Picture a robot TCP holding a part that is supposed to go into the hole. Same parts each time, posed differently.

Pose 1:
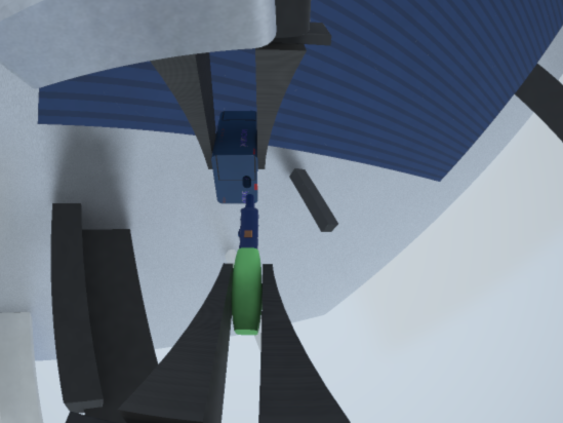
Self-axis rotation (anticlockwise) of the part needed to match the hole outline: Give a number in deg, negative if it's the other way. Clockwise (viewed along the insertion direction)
-2
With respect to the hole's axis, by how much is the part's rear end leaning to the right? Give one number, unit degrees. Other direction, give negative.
1
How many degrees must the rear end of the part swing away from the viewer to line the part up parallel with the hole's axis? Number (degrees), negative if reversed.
-11
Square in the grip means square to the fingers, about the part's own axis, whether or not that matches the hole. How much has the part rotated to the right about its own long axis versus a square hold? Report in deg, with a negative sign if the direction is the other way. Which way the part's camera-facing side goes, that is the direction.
-2

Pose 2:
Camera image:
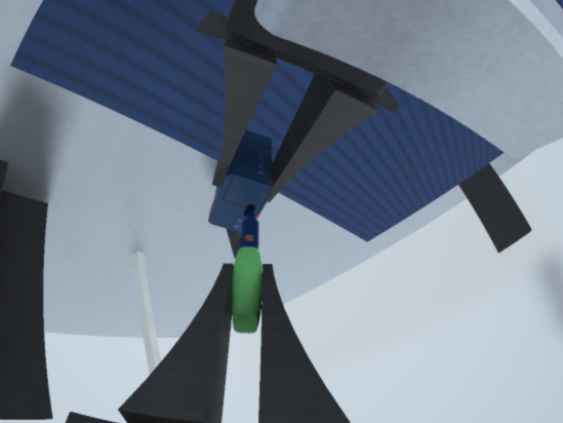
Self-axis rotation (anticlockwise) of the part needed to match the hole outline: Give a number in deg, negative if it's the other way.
-22
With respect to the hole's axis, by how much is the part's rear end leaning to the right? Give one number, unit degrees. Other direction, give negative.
0
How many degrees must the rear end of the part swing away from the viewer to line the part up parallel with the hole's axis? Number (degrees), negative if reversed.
6
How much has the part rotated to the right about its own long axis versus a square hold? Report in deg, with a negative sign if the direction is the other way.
0

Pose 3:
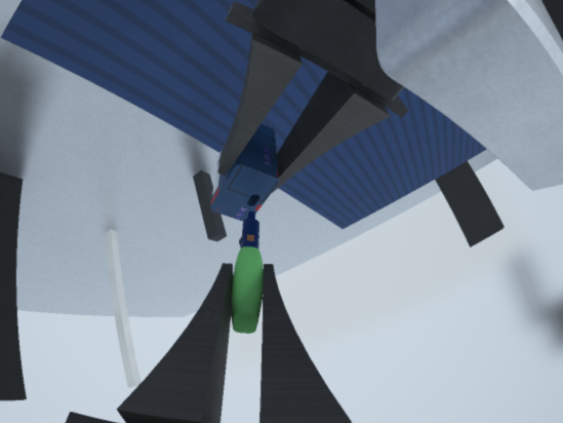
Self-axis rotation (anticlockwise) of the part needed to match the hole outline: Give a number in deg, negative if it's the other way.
-22
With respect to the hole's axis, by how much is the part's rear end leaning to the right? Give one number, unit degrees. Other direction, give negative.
-1
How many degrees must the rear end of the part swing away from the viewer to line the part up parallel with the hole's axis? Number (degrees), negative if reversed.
10
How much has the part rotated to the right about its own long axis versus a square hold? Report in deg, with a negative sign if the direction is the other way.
6
